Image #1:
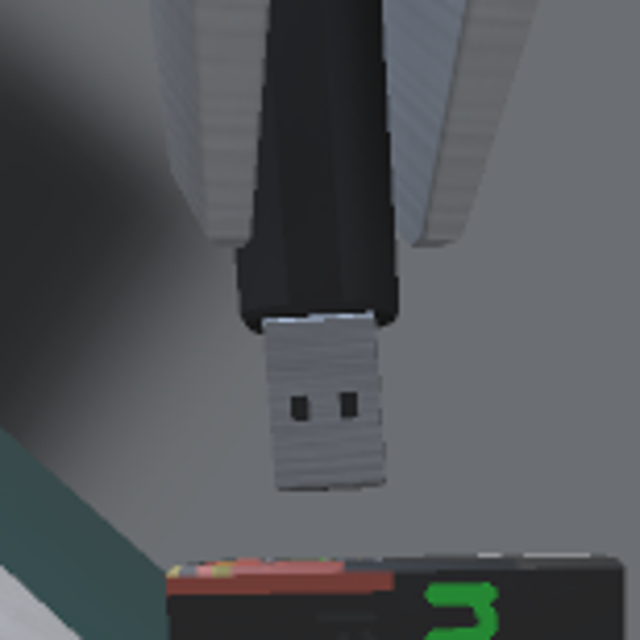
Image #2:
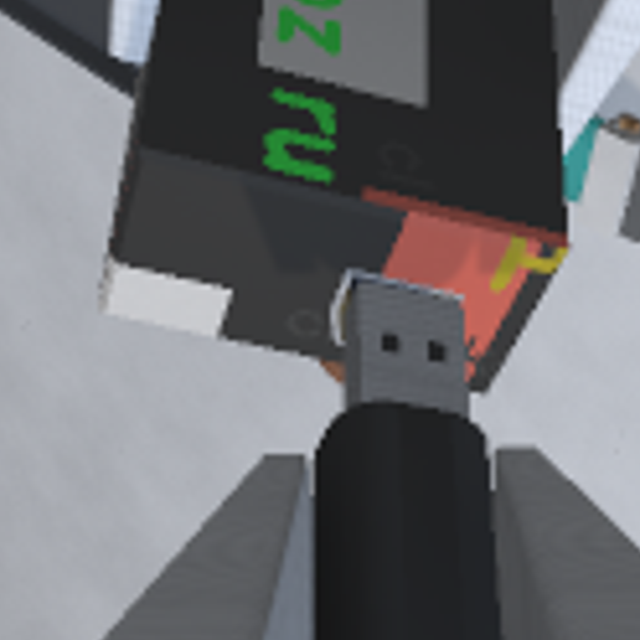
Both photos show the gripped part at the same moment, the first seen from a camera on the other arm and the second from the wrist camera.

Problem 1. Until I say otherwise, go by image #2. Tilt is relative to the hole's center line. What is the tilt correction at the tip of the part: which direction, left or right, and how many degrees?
Right, 2°
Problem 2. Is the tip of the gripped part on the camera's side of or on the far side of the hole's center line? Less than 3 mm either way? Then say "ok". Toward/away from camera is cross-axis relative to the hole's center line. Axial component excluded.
Camera's side
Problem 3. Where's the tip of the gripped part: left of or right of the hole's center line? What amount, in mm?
0.5 mm right
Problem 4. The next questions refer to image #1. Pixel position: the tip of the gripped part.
[333, 488]
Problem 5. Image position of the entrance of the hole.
[323, 560]
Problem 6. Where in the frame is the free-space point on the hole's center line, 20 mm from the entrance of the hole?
[315, 302]
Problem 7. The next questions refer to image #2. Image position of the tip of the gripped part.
[395, 319]
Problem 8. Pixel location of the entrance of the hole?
[390, 317]
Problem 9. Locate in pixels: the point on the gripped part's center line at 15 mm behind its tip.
[401, 482]
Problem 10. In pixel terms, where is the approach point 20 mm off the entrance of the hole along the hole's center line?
[384, 523]
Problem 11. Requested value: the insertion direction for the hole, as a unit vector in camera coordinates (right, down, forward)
[0.02, -0.80, 0.60]
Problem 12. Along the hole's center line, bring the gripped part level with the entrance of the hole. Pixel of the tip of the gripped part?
[397, 266]
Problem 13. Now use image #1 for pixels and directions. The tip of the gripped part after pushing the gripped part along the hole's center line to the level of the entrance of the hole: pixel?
[335, 561]
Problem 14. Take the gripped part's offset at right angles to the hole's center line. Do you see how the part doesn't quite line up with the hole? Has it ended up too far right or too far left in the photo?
It's ended up too far right.
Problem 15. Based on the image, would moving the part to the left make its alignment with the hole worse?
No
